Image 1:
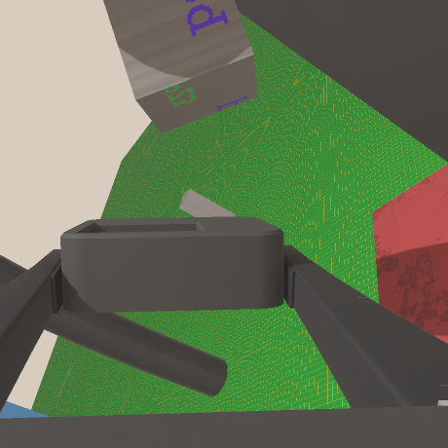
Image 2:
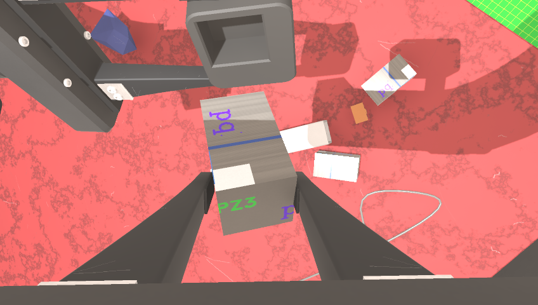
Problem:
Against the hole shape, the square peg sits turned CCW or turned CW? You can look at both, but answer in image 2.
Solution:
CW
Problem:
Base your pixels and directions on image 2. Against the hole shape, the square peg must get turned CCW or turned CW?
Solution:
CCW
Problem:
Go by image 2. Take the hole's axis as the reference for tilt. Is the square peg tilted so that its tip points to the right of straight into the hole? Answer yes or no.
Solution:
no
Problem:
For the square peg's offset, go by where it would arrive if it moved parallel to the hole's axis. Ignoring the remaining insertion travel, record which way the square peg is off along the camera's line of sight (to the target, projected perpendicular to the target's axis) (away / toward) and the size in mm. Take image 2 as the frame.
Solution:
Away, 16.5 mm
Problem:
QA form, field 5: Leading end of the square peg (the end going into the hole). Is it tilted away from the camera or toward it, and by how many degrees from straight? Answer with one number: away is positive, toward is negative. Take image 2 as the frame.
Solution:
19°
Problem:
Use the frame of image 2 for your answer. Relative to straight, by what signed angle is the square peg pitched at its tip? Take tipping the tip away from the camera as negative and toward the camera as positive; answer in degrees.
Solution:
-19°
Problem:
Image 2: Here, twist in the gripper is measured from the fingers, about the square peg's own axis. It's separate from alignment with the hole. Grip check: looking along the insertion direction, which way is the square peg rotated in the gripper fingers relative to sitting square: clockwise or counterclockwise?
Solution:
Counterclockwise
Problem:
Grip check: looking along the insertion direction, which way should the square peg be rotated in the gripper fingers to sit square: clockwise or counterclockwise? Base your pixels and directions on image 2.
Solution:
Clockwise
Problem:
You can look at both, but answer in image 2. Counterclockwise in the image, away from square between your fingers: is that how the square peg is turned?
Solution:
Yes
